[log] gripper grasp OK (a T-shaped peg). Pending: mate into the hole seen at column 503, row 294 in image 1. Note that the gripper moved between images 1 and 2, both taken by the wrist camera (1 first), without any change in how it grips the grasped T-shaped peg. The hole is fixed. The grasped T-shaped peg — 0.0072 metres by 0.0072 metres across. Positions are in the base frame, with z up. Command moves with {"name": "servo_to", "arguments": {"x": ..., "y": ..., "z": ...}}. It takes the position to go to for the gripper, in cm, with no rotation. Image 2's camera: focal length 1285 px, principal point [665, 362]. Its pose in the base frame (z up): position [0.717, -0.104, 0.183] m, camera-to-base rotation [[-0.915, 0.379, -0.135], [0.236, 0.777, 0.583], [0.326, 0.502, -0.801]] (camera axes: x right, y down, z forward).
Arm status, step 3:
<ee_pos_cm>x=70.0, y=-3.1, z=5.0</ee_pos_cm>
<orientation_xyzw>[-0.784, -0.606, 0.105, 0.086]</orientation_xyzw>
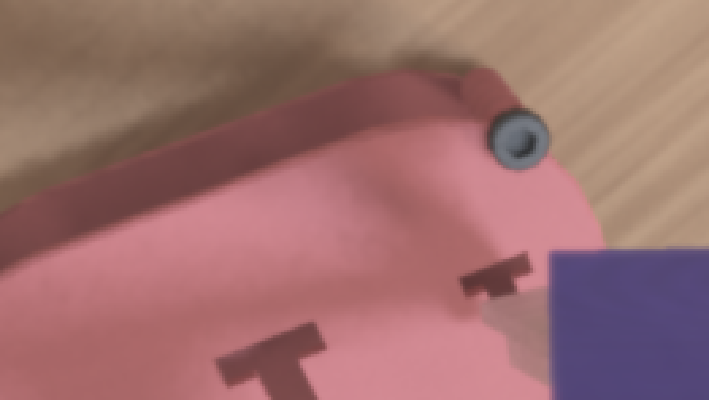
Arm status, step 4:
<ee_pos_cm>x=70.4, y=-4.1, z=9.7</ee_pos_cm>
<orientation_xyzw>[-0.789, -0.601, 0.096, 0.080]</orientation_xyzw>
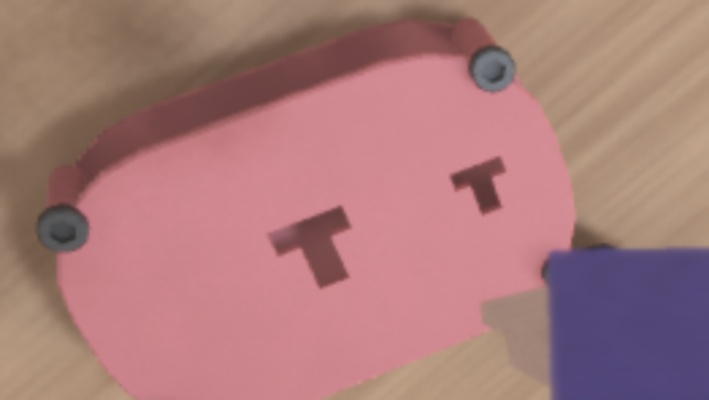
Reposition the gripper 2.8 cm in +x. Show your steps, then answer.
Now at x=70.4, y=-4.1, z=9.7
Move by x=2.8, y=0.0, z=0.0
x: 70.4 + 2.8 = 73.2
y: -4.1 + 0.0 = -4.1
z: 9.7 + 0.0 = 9.7
Answer: {"name": "servo_to", "arguments": {"x": 73.2, "y": -4.1, "z": 9.7}}
